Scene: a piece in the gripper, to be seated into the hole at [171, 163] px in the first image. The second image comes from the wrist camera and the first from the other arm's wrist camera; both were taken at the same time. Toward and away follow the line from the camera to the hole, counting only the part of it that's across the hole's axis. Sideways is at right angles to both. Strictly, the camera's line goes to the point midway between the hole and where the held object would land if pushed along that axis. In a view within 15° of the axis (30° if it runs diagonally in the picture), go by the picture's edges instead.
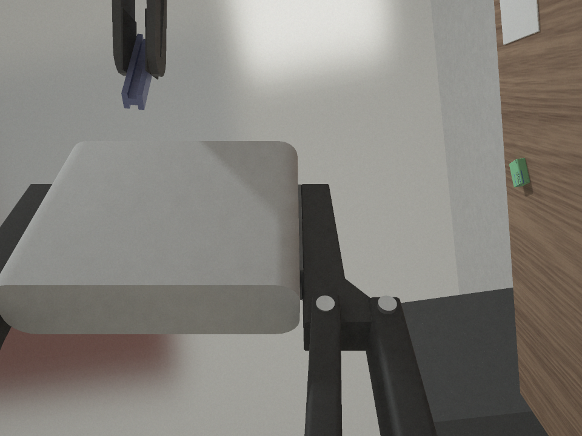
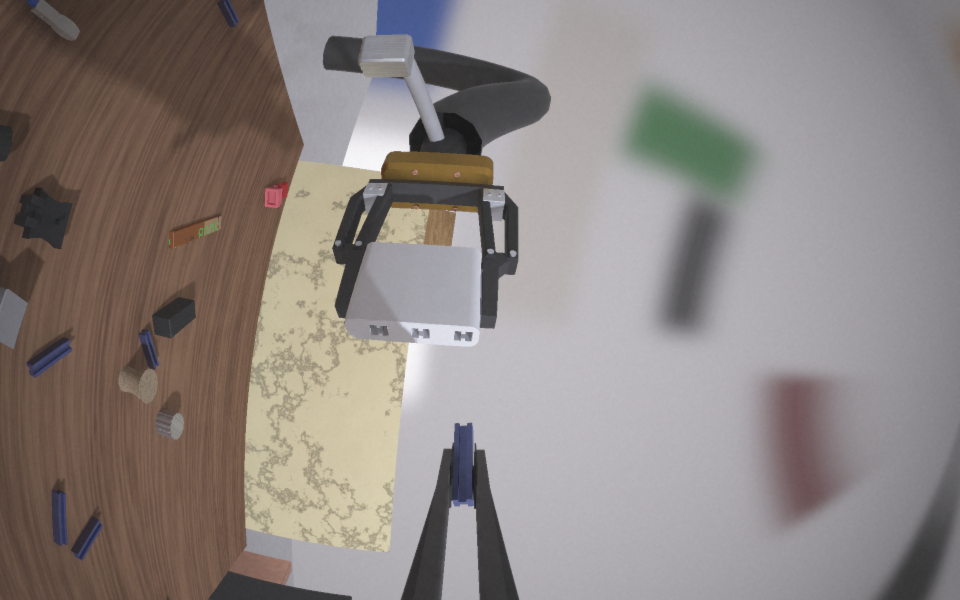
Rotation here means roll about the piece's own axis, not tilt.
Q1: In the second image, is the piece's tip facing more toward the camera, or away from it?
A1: Away
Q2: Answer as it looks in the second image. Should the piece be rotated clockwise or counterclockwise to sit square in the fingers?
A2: Clockwise
